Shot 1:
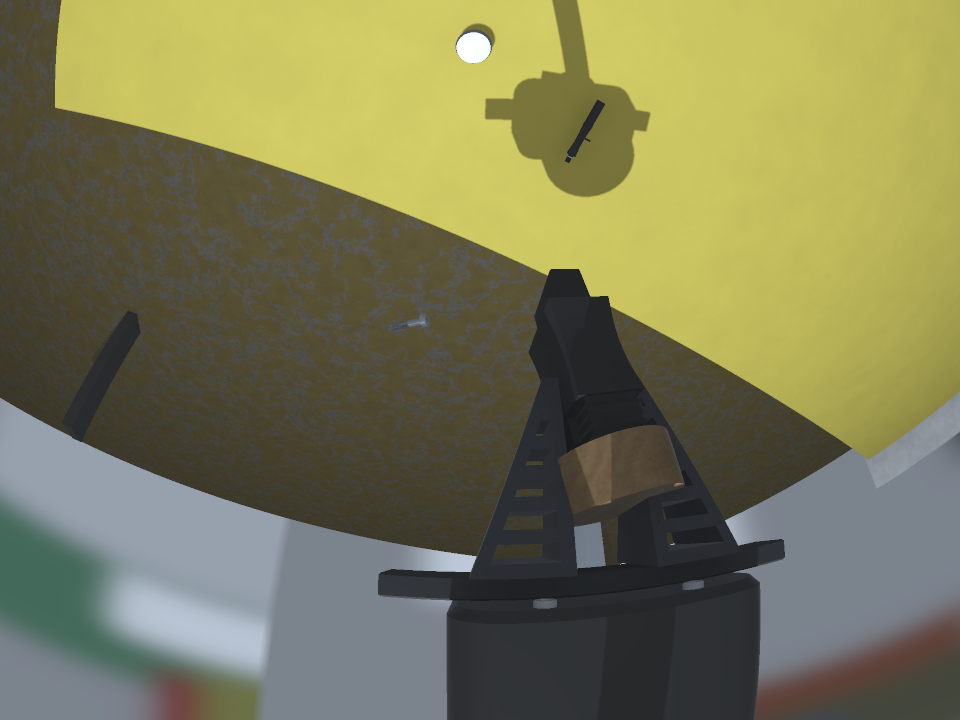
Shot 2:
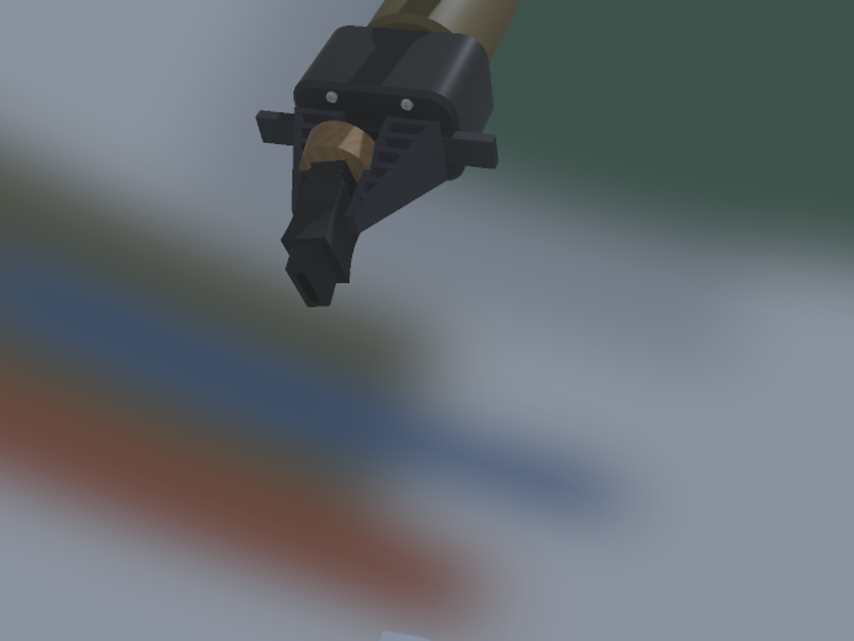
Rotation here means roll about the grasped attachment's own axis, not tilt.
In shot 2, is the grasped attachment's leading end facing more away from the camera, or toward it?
toward
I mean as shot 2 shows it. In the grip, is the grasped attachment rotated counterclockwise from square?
yes
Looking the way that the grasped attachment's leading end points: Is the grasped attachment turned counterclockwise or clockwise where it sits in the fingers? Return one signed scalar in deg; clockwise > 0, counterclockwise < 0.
6
